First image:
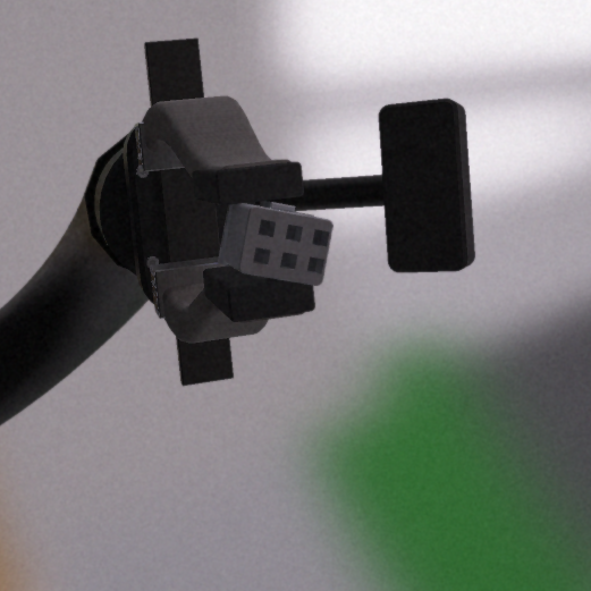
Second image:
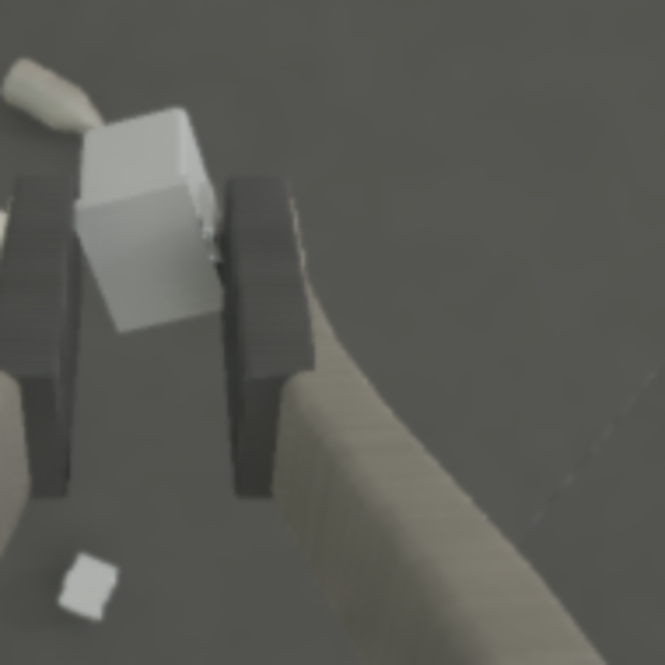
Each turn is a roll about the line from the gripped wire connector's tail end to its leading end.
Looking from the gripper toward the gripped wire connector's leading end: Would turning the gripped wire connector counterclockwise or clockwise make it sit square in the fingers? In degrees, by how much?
16.8 degrees clockwise
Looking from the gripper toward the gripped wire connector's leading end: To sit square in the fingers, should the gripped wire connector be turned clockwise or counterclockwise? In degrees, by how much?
16.8 degrees clockwise
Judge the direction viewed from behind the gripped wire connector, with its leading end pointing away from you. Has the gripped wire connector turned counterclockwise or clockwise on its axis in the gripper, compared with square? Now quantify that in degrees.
16.8 degrees counterclockwise
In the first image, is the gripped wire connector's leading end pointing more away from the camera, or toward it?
Toward
